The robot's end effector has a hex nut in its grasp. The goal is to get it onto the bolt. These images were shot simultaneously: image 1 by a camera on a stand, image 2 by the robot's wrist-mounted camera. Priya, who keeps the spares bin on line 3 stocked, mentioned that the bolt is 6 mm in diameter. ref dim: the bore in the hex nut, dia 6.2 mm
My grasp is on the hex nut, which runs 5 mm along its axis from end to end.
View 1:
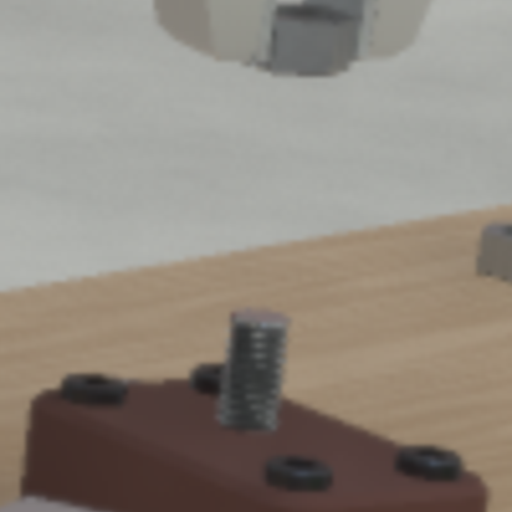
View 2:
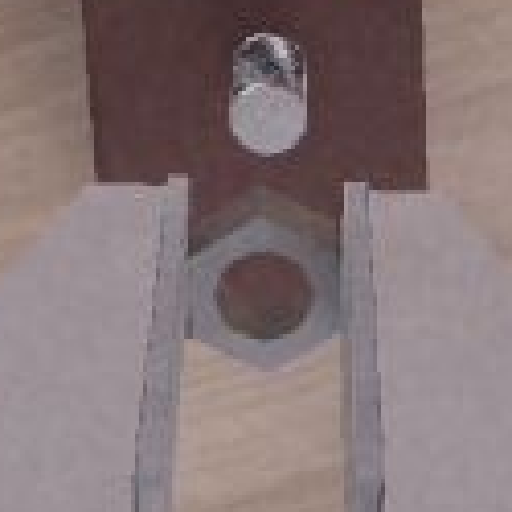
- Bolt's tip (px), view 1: [260, 315]
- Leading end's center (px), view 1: [292, 66]
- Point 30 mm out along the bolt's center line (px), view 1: [299, 1]
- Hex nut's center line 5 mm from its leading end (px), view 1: [298, 13]
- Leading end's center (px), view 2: [264, 260]
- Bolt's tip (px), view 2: [267, 119]
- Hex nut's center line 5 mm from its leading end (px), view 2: [264, 295]
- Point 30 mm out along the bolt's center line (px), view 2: [263, 303]
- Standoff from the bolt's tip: 23.9 mm
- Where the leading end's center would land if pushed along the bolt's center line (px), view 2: [268, 119]
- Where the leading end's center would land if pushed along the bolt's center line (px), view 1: [260, 315]
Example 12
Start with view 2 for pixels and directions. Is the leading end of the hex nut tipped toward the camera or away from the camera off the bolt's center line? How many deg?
0°
